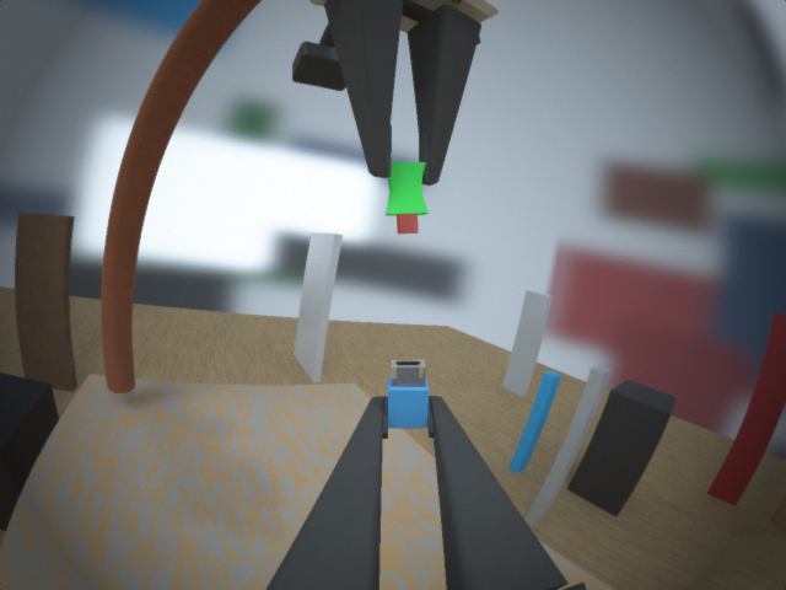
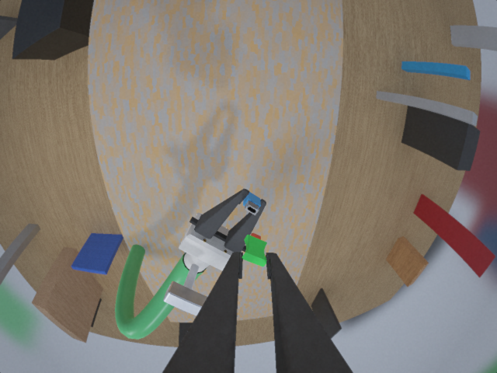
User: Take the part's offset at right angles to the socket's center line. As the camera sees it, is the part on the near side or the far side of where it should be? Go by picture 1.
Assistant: the far side
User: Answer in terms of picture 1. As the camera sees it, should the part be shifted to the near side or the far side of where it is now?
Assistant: the near side
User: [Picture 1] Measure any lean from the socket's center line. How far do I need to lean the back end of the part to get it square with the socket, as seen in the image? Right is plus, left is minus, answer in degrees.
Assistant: 3°
